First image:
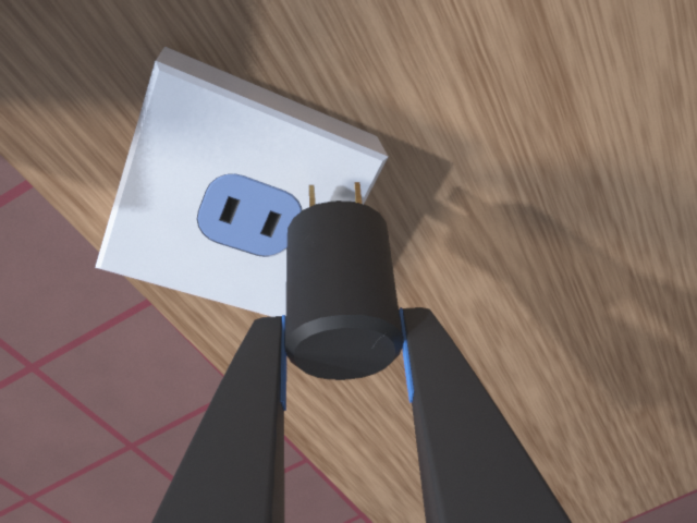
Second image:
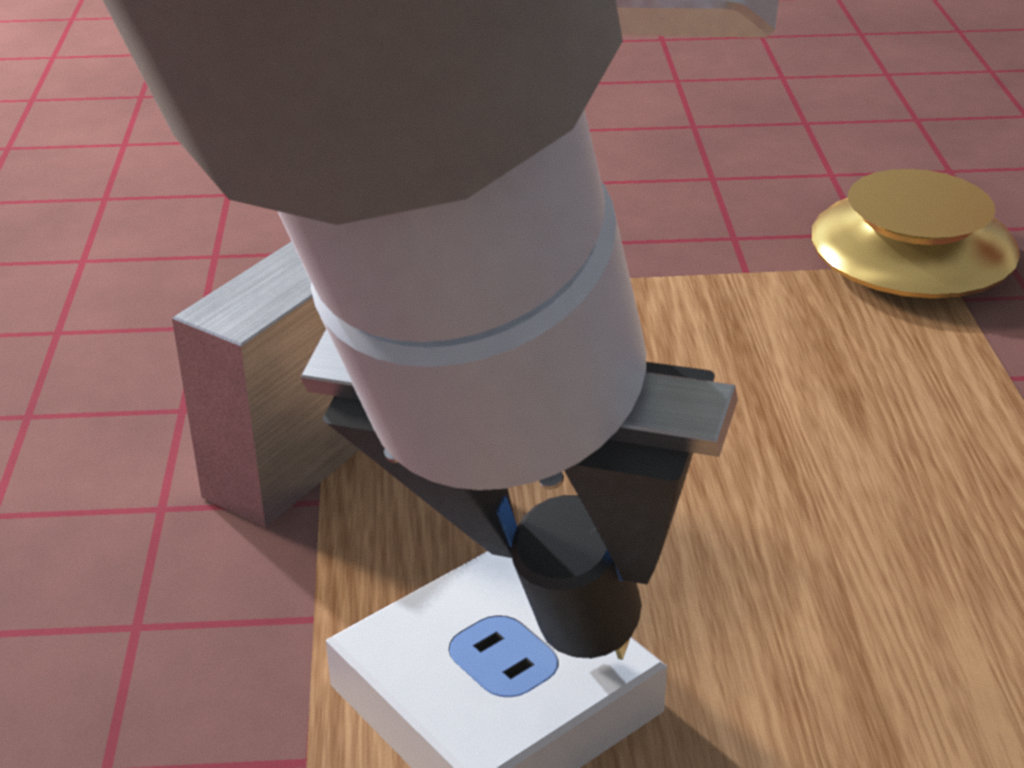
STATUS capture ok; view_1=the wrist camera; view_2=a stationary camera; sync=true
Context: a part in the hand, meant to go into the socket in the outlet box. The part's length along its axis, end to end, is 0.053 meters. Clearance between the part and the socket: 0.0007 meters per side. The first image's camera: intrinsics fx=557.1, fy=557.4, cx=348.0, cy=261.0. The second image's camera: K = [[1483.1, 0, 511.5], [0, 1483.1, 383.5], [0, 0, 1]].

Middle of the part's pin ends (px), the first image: (334, 190)
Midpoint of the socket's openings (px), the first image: (250, 217)
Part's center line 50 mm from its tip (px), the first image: (344, 344)
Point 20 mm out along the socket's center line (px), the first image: (250, 252)
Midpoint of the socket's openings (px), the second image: (503, 655)
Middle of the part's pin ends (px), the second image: (601, 645)
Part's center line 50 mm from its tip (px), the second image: (566, 543)
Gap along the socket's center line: 5.4 mm
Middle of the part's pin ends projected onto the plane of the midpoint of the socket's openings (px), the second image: (601, 659)
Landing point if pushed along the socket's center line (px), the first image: (332, 182)
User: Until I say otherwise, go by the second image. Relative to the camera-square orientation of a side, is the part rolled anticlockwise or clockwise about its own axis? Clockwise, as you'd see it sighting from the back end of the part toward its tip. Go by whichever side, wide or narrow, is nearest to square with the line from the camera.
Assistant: Clockwise
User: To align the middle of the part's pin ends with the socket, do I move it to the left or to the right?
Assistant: Left
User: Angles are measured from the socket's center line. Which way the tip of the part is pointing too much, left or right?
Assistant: It points too much to the right.
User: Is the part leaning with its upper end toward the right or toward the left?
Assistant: Its upper end is leaning toward the left.
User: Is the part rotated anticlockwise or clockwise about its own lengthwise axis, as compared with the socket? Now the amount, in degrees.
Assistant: Anticlockwise, 29 degrees
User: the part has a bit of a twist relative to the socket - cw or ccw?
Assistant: ccw
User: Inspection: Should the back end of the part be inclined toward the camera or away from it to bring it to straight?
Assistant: The back end should be inclined 16° away from the camera.
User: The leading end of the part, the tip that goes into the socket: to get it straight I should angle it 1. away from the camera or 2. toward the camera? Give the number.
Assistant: 2
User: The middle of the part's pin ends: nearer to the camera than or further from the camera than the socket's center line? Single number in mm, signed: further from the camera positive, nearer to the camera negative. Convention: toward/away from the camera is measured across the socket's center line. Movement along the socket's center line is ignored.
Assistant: -1.1
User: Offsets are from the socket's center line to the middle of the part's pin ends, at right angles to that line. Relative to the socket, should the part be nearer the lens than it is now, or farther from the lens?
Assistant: Farther
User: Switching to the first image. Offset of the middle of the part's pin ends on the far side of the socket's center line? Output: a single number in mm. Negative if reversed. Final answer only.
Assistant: -7.8
